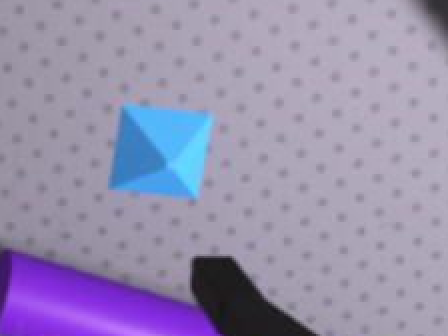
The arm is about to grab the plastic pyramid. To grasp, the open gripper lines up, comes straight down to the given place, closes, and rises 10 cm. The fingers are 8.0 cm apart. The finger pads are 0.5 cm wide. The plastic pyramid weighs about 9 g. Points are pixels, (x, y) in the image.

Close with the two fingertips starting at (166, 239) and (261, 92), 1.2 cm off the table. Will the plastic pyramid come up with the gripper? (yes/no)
no
